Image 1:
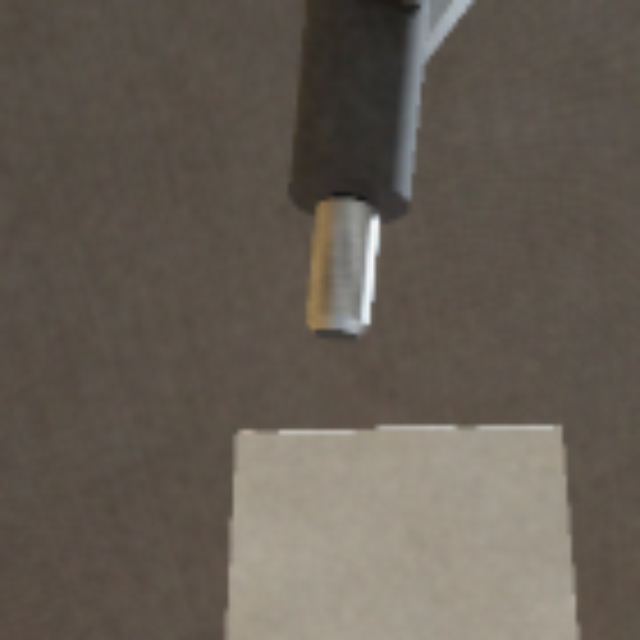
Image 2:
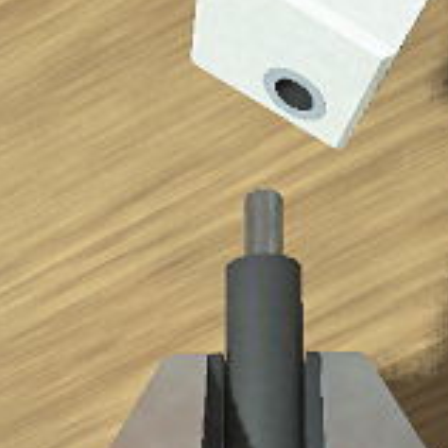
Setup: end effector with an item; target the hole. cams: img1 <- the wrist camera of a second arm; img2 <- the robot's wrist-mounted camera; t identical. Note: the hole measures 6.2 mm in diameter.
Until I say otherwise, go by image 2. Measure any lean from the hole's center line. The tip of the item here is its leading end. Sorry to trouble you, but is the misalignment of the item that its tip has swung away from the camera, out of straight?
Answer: Yes

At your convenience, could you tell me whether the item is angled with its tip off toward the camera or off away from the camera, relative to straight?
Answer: Away

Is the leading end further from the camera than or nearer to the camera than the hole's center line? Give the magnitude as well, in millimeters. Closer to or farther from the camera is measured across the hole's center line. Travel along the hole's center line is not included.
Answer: 0.2 mm further

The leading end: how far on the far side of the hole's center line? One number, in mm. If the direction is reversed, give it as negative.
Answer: +0.2

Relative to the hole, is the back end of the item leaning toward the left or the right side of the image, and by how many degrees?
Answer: Toward the right side, 28 degrees

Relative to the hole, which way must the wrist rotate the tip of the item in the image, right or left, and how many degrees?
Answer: Right, 28 degrees
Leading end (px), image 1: (336, 334)
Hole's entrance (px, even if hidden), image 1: (342, 497)
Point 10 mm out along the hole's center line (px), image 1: (343, 403)
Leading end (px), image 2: (263, 195)
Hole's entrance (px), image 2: (294, 94)
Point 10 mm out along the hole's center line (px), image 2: (259, 153)
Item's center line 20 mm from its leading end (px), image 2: (263, 333)
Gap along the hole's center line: 14.6 mm
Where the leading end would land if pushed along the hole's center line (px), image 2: (313, 108)
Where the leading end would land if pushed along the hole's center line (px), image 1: (334, 472)
